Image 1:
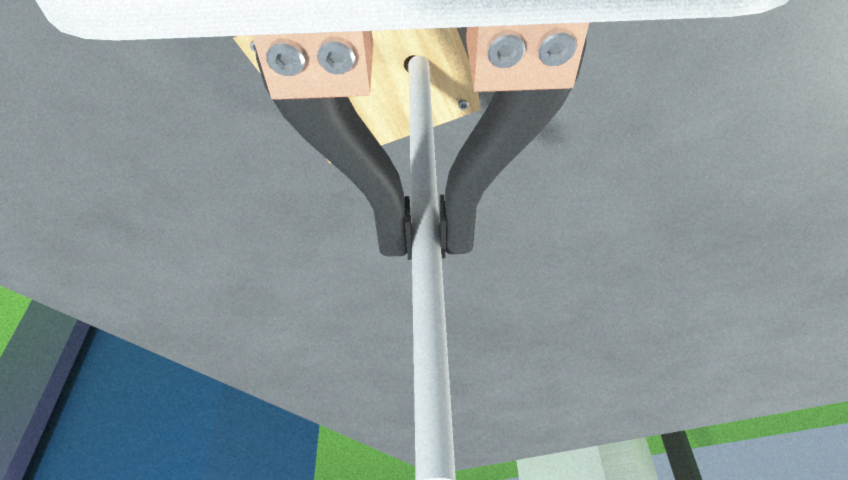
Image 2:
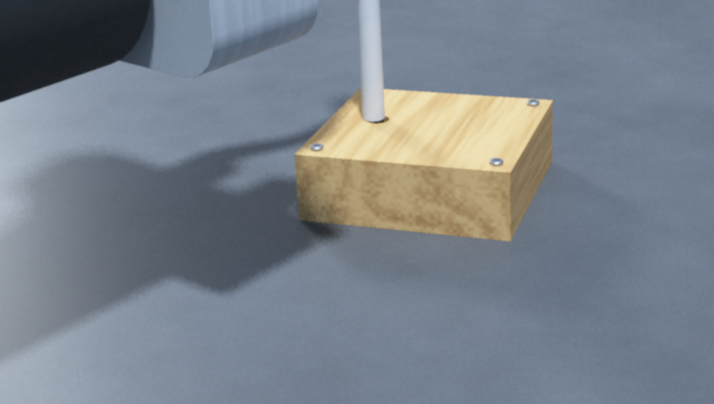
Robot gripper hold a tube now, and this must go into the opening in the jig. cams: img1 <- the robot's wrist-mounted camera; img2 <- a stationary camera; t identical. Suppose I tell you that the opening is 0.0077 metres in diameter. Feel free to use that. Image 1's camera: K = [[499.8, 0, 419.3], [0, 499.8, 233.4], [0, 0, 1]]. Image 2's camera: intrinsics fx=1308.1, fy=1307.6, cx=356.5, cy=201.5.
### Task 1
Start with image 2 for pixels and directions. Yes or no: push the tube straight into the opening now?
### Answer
No. Shift the tube 1.3 mm to the right and 1.1 mm toward the viewer. Then slide it straight in.
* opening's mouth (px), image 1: [414, 64]
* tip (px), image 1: [418, 65]
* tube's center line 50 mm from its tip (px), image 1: [422, 158]
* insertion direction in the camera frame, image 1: [-0.02, -0.77, 0.63]
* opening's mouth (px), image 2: [377, 119]
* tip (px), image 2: [373, 117]
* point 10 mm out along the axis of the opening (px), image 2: [376, 90]
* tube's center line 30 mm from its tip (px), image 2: [369, 30]
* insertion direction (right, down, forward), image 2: [0.05, 0.91, 0.41]
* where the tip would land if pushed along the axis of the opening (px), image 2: [373, 118]
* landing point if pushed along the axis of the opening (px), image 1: [418, 64]
